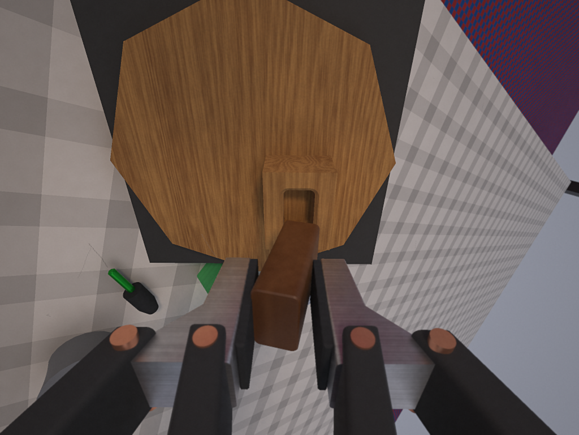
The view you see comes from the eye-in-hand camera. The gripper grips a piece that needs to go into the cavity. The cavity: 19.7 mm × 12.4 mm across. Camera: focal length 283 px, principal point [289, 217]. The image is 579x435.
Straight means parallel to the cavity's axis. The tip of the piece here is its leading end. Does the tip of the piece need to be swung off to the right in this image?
No.
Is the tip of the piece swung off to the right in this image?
Yes.
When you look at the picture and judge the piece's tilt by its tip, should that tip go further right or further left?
The tip should go further left.
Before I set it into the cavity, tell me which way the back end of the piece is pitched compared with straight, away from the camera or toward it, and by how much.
Toward the camera by 1.8°
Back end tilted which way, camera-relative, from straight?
Toward the camera.
